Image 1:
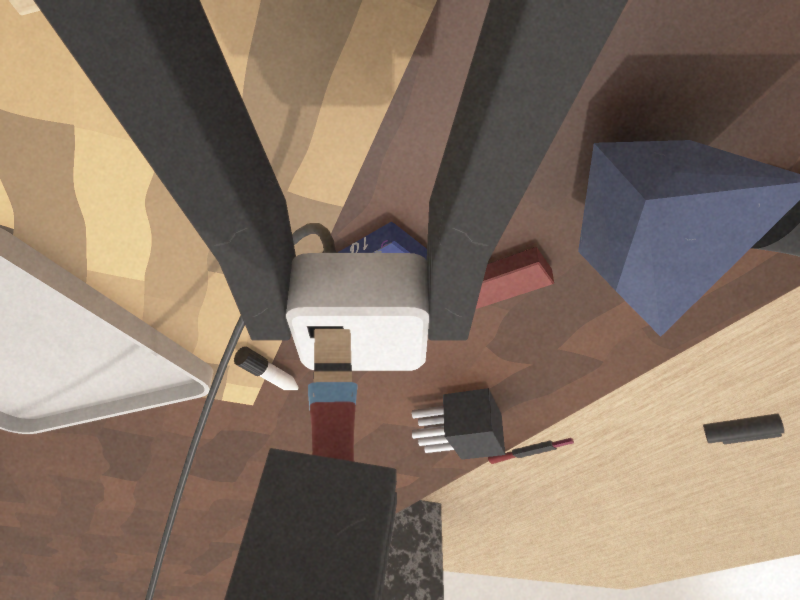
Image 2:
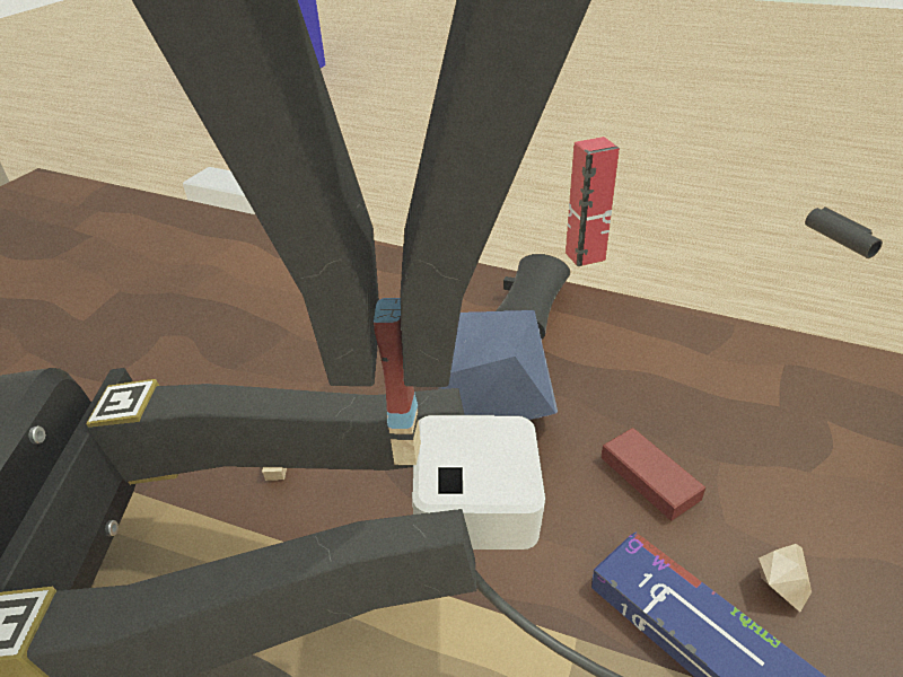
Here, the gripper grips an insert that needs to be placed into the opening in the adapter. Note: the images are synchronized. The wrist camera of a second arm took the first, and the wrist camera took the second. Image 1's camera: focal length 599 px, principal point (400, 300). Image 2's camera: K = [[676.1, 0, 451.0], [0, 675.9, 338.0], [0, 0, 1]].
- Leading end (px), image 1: (332, 335)
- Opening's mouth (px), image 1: (326, 332)
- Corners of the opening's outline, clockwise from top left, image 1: (306, 325), (343, 325), (345, 338), (309, 338)
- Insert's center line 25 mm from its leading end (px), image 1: (333, 447)
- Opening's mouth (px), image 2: (450, 480)
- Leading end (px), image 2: (408, 454)
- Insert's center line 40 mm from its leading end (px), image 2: (389, 315)
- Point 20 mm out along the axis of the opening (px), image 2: (452, 423)
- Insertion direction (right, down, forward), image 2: [-0.02, 0.78, 0.62]
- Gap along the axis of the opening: 6 mm
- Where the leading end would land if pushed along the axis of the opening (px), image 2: (408, 471)
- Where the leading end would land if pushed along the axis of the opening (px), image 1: (333, 309)
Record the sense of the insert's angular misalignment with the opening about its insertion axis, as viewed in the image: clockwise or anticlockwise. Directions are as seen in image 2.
clockwise
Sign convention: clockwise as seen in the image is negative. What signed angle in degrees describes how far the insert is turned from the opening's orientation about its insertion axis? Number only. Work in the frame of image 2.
-7
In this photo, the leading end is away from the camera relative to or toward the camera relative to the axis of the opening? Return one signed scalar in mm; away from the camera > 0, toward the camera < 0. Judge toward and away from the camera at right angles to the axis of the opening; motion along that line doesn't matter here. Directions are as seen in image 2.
3
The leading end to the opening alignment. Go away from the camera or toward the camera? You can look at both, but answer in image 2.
Toward
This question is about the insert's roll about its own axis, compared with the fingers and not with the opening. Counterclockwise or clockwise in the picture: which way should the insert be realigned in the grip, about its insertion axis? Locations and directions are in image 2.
counterclockwise
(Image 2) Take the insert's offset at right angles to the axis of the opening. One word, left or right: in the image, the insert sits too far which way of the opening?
left
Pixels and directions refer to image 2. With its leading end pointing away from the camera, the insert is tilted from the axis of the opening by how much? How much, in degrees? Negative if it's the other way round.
-4
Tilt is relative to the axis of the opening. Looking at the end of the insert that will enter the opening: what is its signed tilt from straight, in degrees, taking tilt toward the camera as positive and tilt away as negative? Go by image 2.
4°
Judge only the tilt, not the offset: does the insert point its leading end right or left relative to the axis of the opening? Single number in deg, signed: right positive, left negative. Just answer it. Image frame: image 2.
5
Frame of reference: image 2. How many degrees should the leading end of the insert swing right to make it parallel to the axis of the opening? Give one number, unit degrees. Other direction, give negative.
-5
